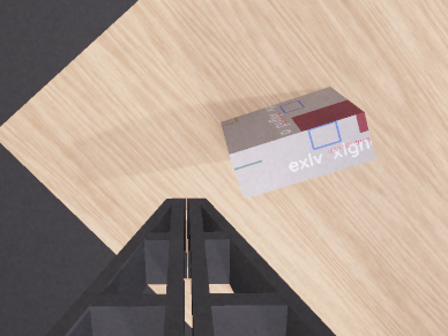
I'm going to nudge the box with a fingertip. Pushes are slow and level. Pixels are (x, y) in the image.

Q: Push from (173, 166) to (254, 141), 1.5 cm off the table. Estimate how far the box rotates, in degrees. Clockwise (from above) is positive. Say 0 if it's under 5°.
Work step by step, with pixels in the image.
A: In the image, it goes mostly right.
The center of mass is at (290, 138). Projected to the push's height, it's at (285, 131).
The push's line passes through the center of mass.
Pushing right, through the center of mass, slides it with almost no turn.
Answer: 0
